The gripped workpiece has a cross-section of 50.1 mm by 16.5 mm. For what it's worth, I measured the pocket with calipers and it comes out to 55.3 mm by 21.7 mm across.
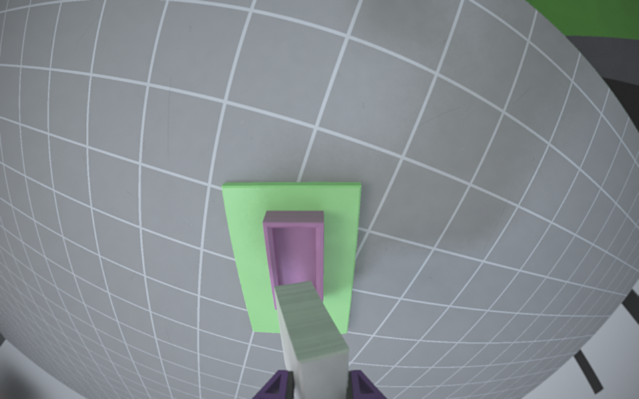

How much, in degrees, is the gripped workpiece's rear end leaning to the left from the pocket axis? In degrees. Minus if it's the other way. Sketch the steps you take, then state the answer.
Leading end at [296, 325]
30 mm back along its center line: [313, 369]
If it were straight, that would be at [292, 379]
The difference has a component of 19.6 px to the right
At about 2.48 px/mm, that's 19.6 / 2.48 = 7.9 mm
Its rear end leans asin(7.9 / 30) = 15° that way, so its leading end points to the left
Answer: -15

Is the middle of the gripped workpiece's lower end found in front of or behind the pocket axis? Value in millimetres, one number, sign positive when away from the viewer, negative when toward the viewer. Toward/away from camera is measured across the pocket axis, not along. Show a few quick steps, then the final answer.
Leading end at [296, 325], pocket at [296, 273]
Gap along the axis ≈ 28.3 mm
Pushed straight in, it lands at [299, 285]
Its miss has a component of 12.5 px away from the viewer
Scale that way ≈ 1.31 px/mm
Offset = 12.5 / 1.31 = 9.5 mm
Answer: 9.5

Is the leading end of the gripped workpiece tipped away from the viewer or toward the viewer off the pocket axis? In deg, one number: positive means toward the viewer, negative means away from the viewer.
-15

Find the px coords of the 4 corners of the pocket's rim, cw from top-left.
[271, 229], [315, 230], [316, 306], [280, 306]

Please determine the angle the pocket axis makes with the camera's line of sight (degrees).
42°

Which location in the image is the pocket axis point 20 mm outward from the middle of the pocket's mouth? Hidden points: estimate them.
[293, 300]

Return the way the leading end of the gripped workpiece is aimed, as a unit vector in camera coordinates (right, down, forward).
[-0.29, -0.22, 0.93]
